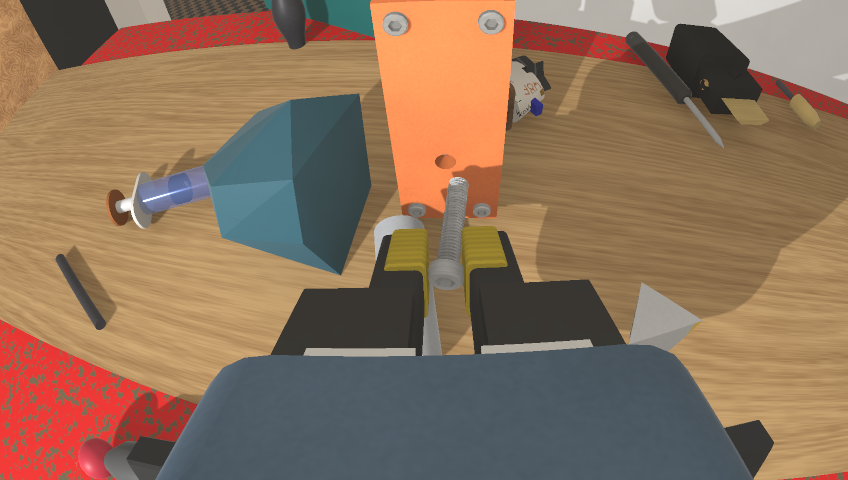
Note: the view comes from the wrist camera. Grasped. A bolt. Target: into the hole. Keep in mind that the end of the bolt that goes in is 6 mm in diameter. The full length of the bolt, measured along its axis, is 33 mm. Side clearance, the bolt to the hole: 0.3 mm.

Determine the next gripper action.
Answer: Tilt the bolt's tail end 5.8° to the right, pivoting on its tip. Move the bolt 4.0 mm to the left and 0.7 mm further from the camera. Then push it straight in.
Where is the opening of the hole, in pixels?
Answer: (445, 161)
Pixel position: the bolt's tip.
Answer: (458, 183)
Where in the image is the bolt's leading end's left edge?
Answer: (448, 182)
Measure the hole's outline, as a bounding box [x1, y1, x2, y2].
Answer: [434, 154, 456, 169]
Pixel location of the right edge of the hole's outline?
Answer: (456, 162)
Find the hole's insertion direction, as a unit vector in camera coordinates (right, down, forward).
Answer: [0.06, -0.83, 0.56]
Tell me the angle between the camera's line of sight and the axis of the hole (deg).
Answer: 45.7°
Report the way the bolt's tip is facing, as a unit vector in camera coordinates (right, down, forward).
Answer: [0.16, -0.82, 0.55]
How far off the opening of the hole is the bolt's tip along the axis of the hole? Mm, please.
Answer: 9.4 mm
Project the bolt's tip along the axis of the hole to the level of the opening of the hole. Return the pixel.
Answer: (458, 160)
